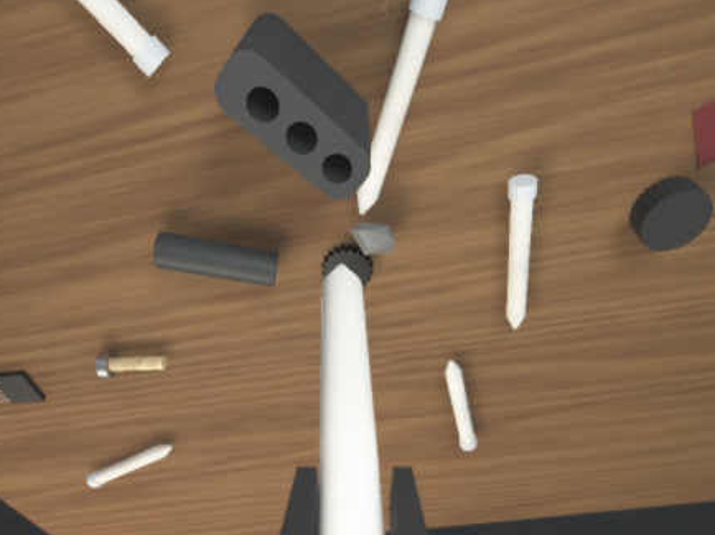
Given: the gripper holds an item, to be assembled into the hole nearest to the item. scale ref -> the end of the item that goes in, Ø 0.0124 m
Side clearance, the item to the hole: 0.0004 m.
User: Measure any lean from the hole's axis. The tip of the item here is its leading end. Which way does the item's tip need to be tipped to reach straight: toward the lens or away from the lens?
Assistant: Toward the lens, by 1.8°.
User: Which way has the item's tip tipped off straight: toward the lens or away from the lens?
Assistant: Away from the lens, by 1.8°.
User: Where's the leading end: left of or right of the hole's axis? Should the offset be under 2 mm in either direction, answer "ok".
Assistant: right
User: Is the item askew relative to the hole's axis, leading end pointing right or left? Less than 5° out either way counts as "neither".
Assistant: neither
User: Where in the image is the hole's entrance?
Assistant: x=337, y=169
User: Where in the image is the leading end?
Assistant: x=341, y=268
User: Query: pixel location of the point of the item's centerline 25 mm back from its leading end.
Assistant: x=343, y=315
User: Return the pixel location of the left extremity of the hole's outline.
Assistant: x=321, y=167
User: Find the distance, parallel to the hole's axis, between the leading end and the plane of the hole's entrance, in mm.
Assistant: 77.7 mm
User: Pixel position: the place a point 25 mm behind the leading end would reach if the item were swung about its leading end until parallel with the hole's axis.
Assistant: x=339, y=317
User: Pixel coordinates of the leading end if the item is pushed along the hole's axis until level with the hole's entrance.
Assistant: x=345, y=166
